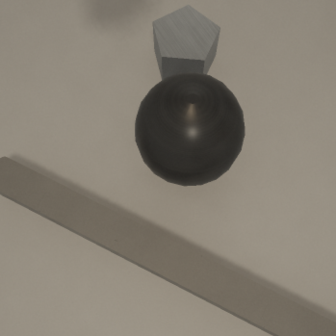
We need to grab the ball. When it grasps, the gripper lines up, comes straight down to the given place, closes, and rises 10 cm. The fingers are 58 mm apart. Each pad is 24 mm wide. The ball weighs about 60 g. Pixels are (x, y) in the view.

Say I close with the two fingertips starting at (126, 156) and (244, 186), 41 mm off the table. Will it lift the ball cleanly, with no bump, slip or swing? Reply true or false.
false
